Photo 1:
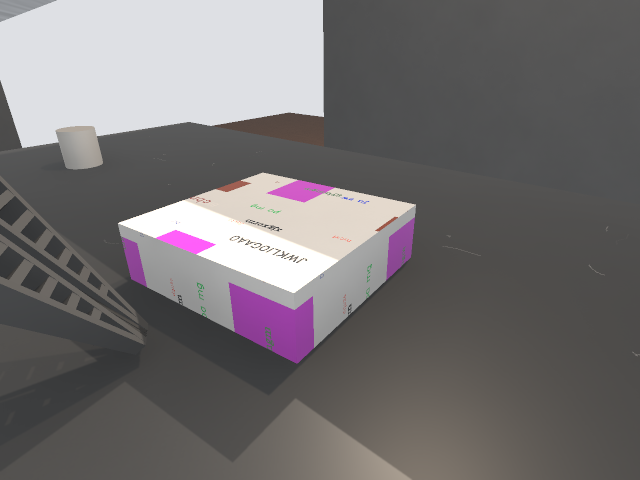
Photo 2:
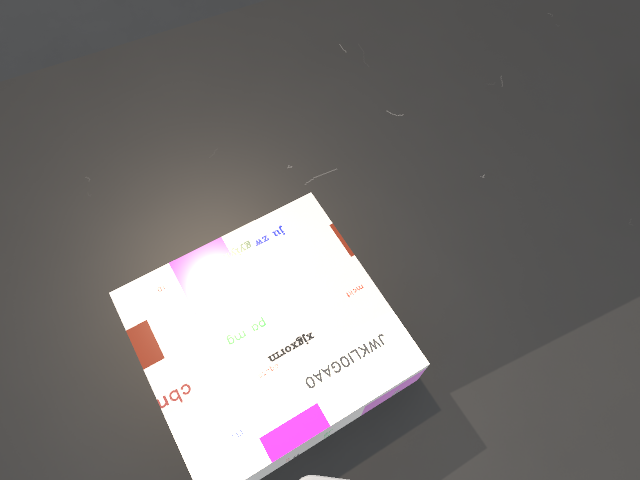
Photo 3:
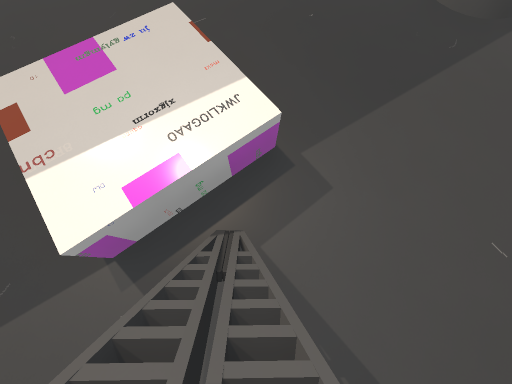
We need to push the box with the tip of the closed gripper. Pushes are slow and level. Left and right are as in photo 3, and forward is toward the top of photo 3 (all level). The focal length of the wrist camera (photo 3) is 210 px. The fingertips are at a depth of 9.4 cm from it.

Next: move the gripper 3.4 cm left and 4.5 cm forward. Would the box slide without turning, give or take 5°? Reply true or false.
true
